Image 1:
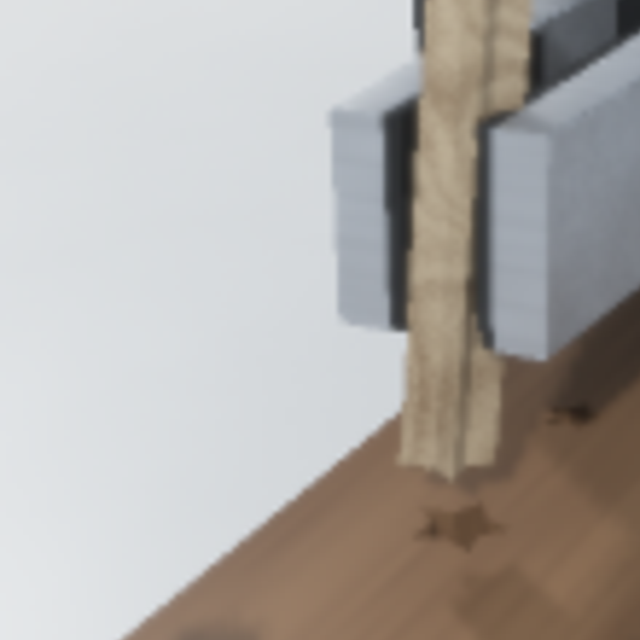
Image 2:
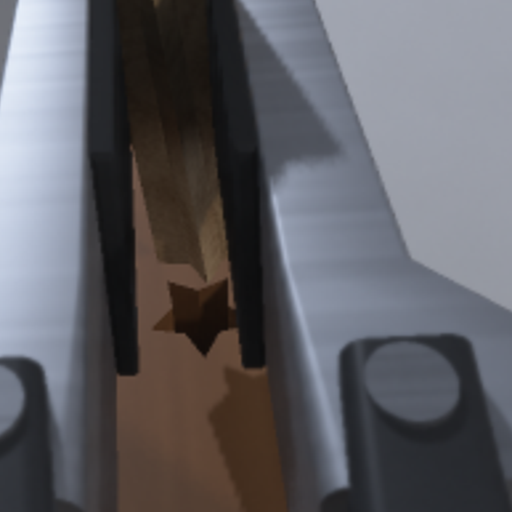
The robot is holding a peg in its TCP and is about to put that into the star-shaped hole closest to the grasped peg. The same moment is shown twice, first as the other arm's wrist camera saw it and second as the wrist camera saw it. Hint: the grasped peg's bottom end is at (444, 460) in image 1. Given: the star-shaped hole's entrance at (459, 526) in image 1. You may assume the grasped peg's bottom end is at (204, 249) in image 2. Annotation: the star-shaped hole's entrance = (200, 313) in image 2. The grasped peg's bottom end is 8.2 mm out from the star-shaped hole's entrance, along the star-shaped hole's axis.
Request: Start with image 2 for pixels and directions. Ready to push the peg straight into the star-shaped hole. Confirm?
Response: Not yet. Tilt the peg's top 5 deg to the right, pivoting on its tip. Shift the peg 1 mm to the left and 1 mm nearer to the camera. Then guide it straight in.
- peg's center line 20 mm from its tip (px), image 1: (456, 286)
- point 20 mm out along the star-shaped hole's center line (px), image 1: (455, 354)
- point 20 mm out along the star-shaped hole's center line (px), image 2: (190, 173)
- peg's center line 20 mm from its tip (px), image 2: (176, 102)
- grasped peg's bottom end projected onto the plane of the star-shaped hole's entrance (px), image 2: (208, 303)
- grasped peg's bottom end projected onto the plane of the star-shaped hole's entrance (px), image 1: (445, 529)

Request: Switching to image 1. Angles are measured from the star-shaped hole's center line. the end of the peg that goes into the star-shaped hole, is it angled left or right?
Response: left

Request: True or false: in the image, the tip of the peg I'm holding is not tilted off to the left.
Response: False
